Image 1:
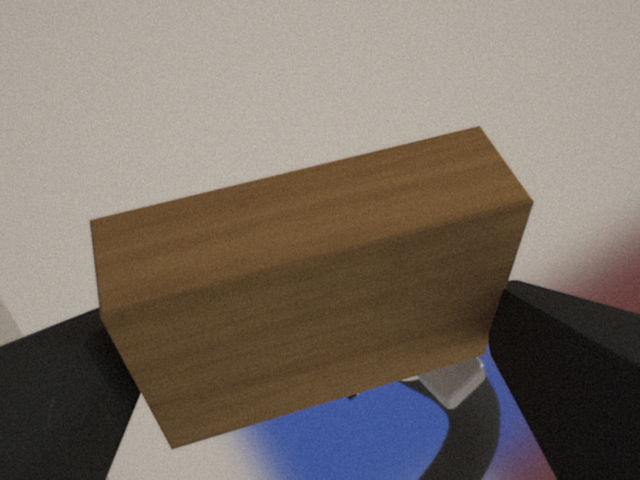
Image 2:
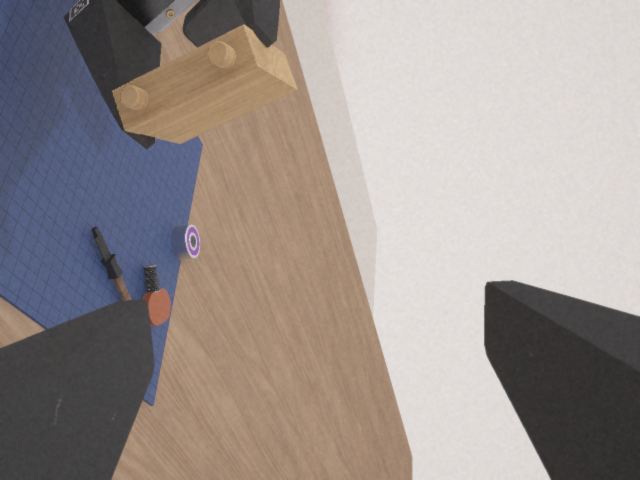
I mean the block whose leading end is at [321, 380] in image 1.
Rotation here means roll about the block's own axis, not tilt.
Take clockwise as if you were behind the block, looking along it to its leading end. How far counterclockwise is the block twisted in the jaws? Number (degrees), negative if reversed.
14.6

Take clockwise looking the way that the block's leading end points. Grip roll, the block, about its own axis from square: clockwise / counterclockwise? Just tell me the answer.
Counterclockwise

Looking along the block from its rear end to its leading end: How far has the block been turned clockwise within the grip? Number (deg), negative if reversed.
-14.6

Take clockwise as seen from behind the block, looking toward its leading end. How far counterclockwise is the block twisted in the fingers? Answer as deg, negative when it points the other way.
14.6
